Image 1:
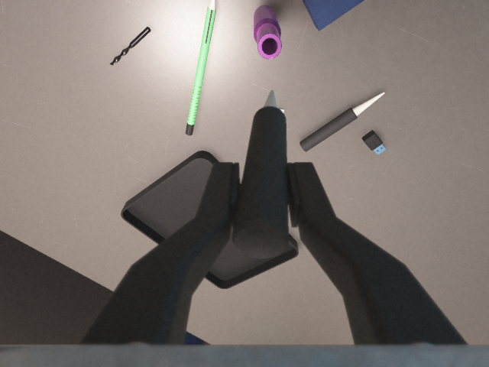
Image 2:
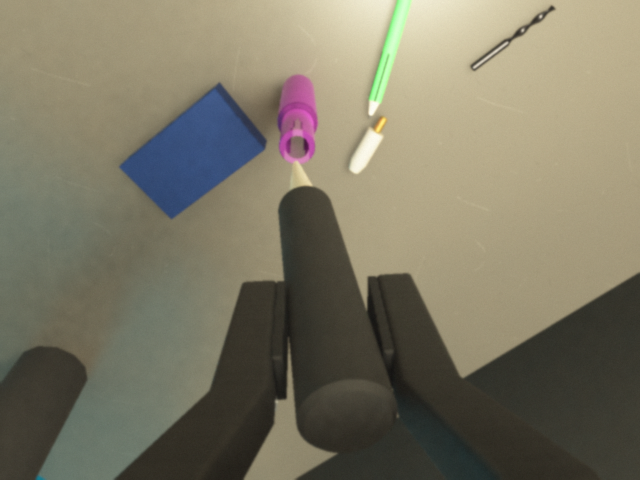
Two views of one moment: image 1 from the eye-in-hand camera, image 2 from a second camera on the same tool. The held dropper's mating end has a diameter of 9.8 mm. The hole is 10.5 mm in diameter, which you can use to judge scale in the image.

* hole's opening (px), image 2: (297, 147)
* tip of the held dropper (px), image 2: (295, 163)
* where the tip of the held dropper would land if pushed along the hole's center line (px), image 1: (268, 64)
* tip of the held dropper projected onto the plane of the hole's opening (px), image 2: (296, 122)
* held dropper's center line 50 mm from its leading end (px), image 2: (310, 233)
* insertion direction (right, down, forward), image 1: [0.00, -0.60, 0.80]
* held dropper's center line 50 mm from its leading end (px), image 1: (268, 135)
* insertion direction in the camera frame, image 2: [-0.04, -0.48, 0.88]
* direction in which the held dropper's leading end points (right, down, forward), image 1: [0.08, -0.60, 0.80]

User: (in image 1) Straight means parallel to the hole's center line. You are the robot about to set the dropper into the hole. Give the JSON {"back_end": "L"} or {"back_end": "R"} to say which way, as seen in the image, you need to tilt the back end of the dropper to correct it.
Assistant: {"back_end": "R"}

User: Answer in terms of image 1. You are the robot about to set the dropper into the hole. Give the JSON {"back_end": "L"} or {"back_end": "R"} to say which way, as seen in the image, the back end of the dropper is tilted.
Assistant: {"back_end": "L"}

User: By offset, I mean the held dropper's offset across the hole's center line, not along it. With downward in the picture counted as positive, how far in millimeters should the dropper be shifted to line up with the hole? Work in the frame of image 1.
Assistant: -11.1 mm
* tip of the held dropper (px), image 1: (272, 91)
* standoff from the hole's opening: 52.3 mm
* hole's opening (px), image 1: (269, 46)
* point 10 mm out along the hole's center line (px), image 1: (270, 50)

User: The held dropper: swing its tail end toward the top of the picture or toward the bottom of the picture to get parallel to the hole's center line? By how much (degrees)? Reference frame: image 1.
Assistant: 0 degrees

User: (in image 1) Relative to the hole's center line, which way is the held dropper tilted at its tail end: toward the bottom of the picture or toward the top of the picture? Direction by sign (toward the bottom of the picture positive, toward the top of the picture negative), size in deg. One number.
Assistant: 0
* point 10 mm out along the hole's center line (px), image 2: (296, 154)

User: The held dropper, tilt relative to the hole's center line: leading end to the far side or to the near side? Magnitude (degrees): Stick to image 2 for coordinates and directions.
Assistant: 0 degrees

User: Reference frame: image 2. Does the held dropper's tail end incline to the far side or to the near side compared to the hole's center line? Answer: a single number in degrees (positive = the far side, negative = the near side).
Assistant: 0
